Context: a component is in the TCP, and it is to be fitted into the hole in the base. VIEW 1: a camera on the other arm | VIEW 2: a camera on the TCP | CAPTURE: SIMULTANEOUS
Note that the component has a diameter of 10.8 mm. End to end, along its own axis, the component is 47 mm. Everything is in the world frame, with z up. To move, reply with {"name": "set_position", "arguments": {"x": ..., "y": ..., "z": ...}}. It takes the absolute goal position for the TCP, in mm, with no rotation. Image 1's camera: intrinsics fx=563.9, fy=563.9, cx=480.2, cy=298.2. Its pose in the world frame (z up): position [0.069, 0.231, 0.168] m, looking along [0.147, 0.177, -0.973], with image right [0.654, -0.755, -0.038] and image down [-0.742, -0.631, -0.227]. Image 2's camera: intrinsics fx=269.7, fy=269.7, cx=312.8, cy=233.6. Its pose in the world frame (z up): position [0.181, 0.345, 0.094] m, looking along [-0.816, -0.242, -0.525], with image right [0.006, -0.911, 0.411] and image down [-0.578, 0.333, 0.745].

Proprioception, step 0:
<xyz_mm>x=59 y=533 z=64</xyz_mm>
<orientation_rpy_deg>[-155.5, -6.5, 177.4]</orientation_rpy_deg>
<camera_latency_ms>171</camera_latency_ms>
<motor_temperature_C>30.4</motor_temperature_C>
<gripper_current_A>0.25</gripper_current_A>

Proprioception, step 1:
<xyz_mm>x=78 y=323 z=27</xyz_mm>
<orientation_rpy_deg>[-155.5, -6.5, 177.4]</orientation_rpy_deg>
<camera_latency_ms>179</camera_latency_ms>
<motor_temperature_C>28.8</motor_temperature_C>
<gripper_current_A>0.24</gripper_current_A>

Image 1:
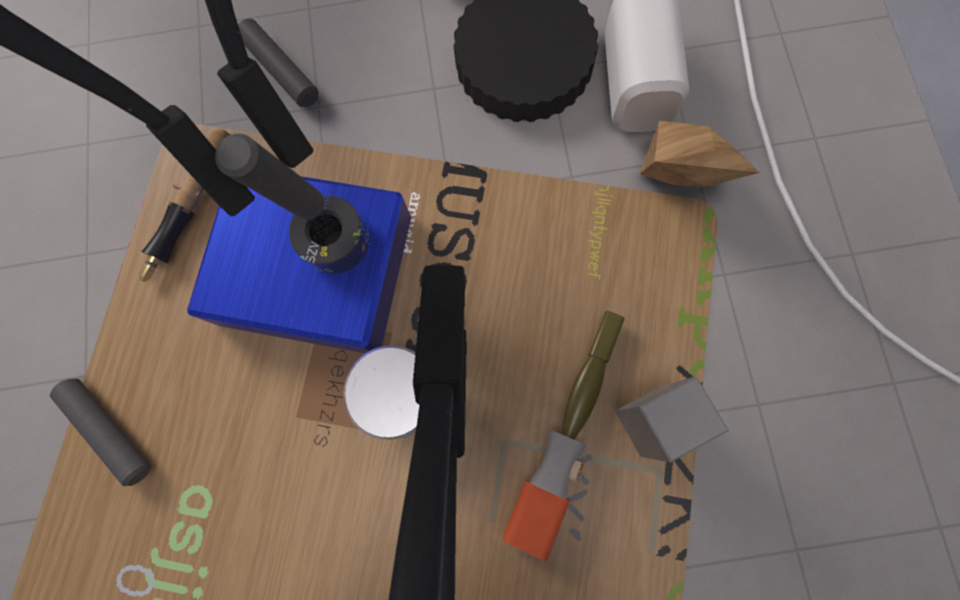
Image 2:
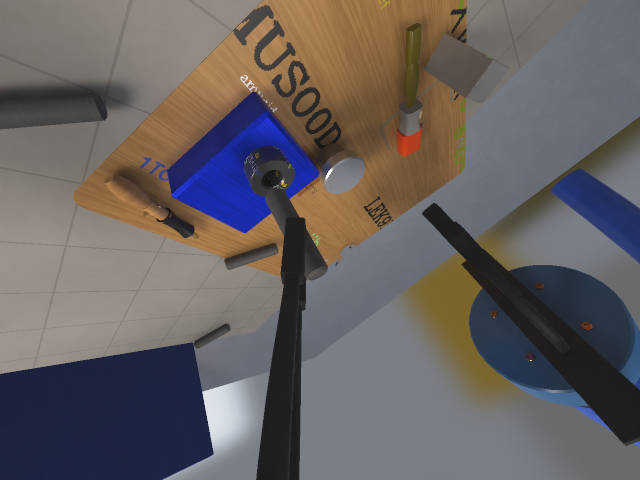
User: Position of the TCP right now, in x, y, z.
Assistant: x=78 y=323 z=27
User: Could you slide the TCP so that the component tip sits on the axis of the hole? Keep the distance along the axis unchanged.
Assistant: {"name": "set_position", "arguments": {"x": 76, "y": 319, "z": 27}}
